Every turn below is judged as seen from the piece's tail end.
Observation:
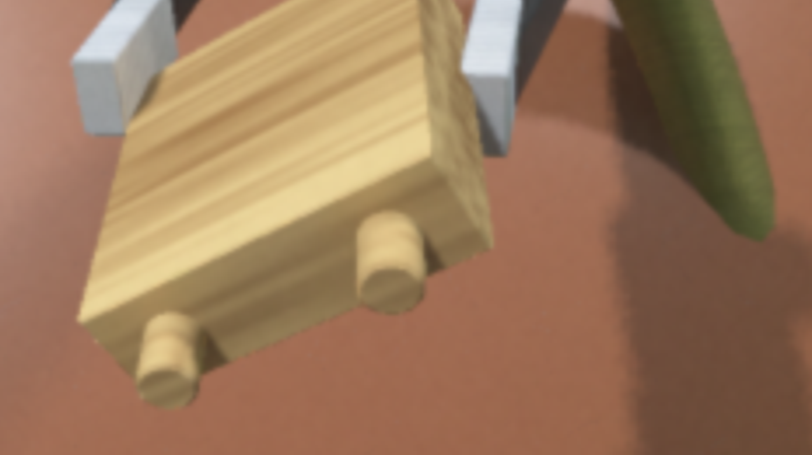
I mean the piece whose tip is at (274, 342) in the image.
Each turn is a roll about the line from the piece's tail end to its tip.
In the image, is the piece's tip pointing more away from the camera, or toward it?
Toward

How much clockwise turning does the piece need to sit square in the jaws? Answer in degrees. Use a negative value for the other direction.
-27

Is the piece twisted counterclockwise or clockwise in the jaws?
Clockwise
